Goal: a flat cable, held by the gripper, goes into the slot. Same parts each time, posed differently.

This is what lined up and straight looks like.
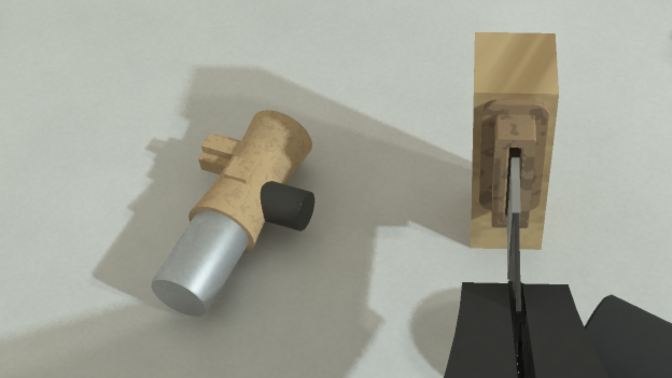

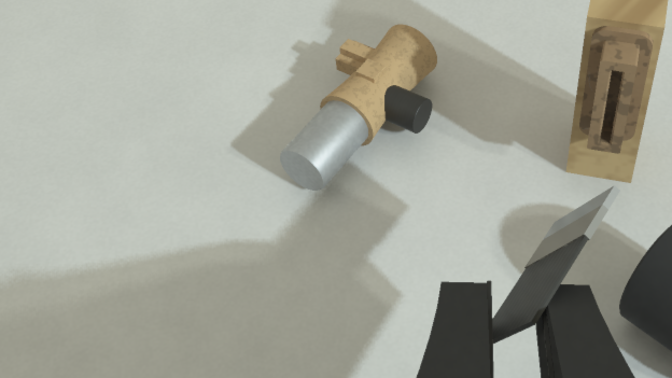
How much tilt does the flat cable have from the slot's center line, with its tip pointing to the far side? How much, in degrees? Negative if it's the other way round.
0
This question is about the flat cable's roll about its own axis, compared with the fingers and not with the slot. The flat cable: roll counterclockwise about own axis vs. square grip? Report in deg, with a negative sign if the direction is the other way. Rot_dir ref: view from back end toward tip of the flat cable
-30
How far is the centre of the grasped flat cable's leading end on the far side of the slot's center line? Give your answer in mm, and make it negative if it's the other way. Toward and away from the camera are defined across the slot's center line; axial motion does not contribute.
-2.3
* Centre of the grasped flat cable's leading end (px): (585, 207)
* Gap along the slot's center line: 23.2 mm

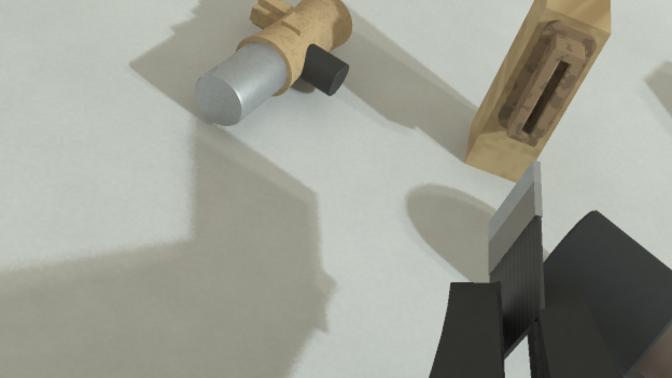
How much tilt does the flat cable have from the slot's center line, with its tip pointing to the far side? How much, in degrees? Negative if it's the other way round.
-10
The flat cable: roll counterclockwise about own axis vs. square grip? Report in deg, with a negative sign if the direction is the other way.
-22
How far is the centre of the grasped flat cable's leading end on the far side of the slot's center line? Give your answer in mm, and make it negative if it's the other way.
-3.8
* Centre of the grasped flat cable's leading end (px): (513, 193)
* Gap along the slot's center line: 30.1 mm

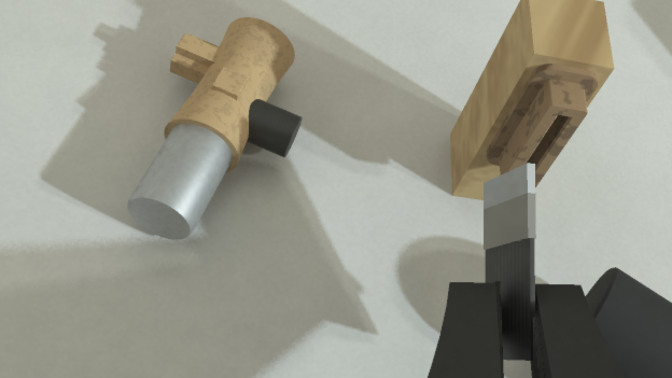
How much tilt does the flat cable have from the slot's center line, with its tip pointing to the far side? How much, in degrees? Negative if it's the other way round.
-23
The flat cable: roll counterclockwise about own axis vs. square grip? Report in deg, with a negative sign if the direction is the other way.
-20
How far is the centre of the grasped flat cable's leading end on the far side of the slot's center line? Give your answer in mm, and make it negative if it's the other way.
-5.2
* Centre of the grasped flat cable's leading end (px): (507, 173)
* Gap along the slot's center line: 7.2 mm

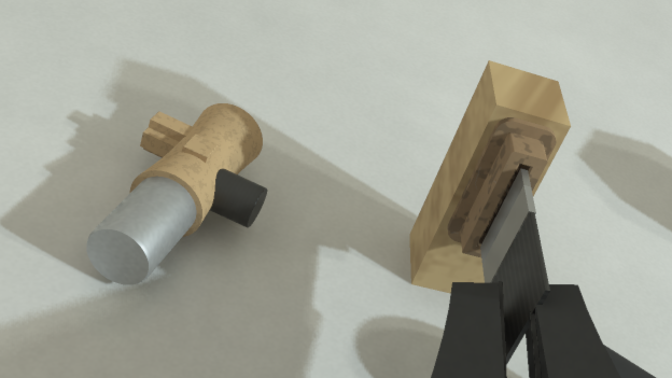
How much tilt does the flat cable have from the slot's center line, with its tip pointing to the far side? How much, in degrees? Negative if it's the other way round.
0
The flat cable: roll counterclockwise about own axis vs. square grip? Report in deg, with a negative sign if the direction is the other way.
-21
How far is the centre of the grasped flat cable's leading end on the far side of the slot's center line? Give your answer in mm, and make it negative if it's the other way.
0.1
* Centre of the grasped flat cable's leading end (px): (503, 209)
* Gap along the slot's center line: 0.2 mm

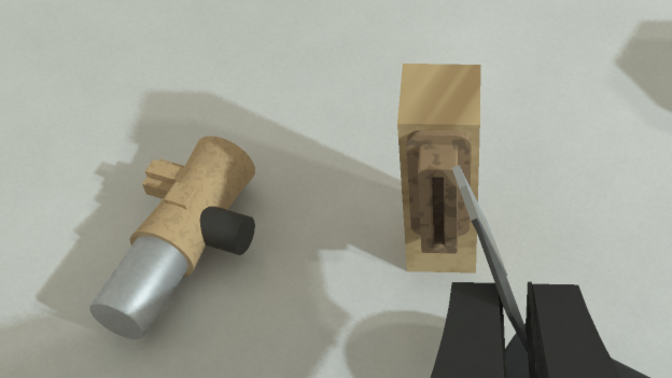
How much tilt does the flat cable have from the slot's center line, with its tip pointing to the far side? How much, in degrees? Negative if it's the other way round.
1
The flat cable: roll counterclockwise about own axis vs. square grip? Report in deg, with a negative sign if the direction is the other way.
17
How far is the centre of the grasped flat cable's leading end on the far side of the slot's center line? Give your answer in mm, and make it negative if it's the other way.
-5.7
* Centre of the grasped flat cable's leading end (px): (471, 197)
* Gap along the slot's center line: 1.1 mm

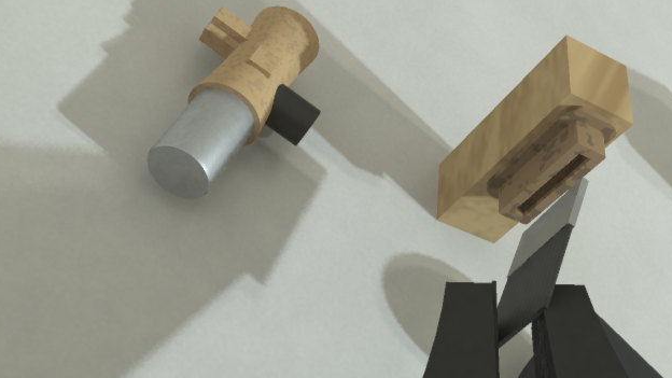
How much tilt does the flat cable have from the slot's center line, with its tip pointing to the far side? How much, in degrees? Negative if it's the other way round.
10
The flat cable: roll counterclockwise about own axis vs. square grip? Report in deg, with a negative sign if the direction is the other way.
-31
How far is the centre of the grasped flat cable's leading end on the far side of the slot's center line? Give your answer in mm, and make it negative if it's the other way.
-2.9
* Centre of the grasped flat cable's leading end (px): (554, 207)
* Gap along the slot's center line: 6.7 mm

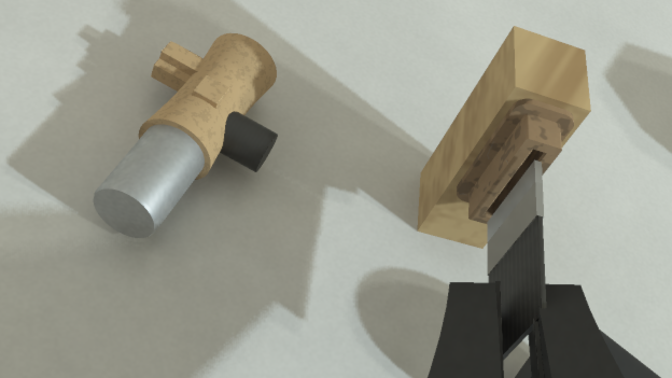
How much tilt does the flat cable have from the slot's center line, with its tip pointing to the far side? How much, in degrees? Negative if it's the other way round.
0
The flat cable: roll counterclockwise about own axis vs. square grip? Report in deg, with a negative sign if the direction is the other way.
-23
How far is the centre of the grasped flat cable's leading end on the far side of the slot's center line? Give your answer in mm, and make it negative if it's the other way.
0.0
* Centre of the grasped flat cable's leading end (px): (513, 193)
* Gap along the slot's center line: 1.5 mm
